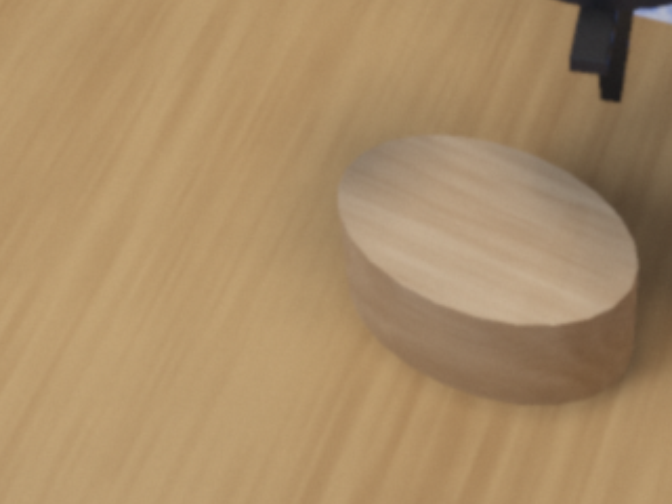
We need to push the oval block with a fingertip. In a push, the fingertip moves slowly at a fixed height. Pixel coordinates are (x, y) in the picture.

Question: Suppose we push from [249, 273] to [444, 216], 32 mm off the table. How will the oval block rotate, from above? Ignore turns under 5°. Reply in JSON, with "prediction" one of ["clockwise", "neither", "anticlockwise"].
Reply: {"prediction": "clockwise"}
